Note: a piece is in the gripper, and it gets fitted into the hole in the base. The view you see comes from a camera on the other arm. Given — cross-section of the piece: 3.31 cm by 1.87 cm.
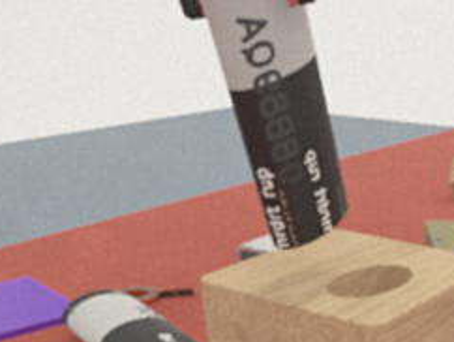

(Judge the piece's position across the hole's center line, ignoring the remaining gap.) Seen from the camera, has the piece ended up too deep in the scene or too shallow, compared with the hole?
Too deep

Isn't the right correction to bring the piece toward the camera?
Yes

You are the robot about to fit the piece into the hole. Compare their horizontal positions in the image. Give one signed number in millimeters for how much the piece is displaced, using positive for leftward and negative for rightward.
+18.7 mm

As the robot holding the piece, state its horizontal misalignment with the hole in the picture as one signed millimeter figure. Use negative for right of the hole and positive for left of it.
+18.7 mm

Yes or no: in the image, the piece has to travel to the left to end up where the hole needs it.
No

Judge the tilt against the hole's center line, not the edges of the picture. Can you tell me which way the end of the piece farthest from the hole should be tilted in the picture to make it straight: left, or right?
Right

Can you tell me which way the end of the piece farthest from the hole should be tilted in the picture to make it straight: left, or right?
Right

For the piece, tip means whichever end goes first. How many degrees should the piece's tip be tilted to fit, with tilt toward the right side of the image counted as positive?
-10°

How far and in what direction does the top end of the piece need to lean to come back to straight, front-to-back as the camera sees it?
12° away from the camera
